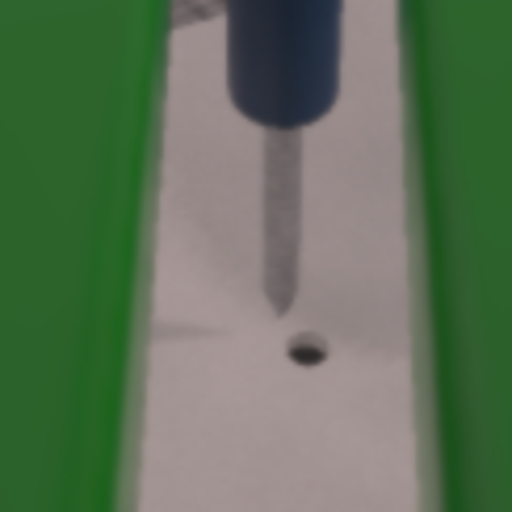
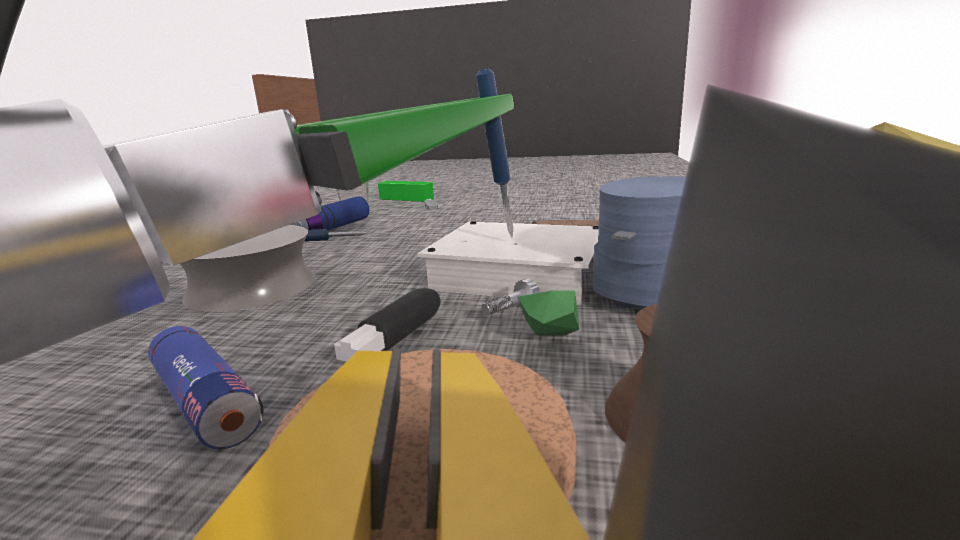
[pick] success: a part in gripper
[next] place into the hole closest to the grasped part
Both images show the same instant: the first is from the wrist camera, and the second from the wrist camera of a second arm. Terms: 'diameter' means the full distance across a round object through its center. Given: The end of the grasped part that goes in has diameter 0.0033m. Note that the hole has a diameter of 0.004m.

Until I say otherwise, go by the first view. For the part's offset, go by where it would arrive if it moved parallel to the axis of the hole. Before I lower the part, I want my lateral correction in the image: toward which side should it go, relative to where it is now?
The right.

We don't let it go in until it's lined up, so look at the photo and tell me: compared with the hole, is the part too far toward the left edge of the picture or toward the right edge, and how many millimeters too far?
Toward the left edge, 2.6 mm

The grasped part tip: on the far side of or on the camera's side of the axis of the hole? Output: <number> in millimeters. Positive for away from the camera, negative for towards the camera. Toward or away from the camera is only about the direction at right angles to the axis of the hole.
0.9

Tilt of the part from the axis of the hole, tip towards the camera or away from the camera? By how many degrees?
9° away

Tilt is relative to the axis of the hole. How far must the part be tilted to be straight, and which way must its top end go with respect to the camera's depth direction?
9 degrees, top end away from the camera
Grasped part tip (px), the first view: (280, 317)
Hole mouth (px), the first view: (307, 348)
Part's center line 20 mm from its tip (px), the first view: (282, 179)
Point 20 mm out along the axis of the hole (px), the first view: (317, 186)
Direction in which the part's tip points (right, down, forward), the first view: [0.00, 0.75, 0.67]
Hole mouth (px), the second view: (514, 244)
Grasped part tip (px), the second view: (512, 237)
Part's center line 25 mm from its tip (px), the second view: (504, 193)
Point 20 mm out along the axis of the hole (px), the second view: (513, 207)
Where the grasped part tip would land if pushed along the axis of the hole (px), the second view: (512, 242)
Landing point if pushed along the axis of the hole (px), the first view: (279, 338)
